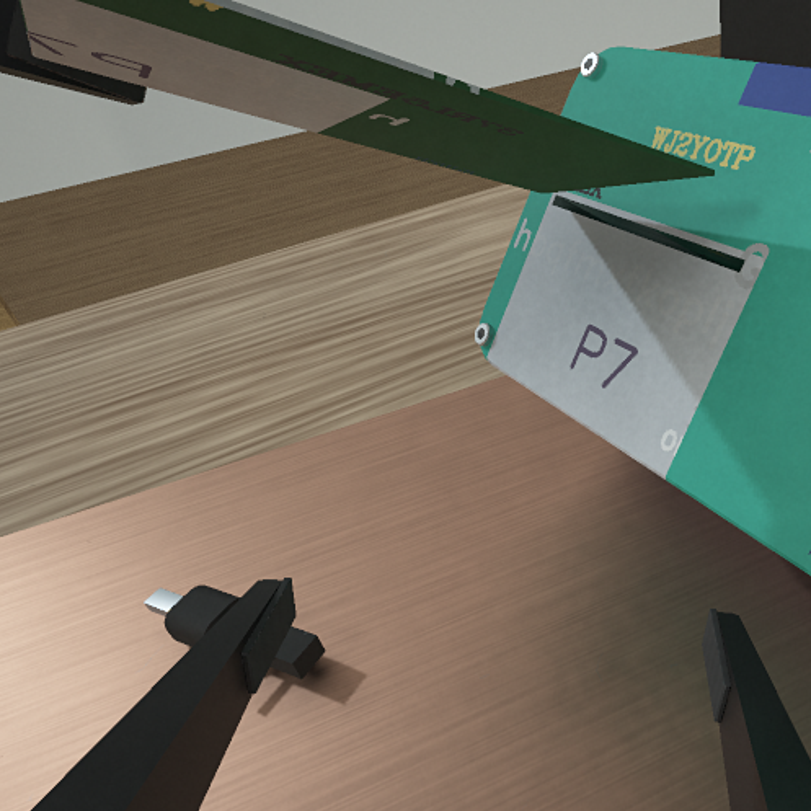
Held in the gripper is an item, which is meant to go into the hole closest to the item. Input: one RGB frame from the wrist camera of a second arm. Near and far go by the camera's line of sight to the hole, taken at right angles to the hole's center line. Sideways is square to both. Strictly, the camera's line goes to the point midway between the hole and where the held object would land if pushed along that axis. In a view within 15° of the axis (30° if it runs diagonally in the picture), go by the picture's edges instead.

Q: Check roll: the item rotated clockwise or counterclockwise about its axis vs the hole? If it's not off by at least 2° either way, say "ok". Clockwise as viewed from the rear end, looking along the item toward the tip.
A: counterclockwise
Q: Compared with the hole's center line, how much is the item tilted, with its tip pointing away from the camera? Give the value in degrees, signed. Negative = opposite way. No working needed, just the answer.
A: -7
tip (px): (616, 184)
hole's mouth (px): (636, 228)
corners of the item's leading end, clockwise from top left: (547, 189), (709, 170), (709, 176), (546, 193)
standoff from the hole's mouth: 9.6 mm
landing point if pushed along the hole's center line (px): (647, 203)
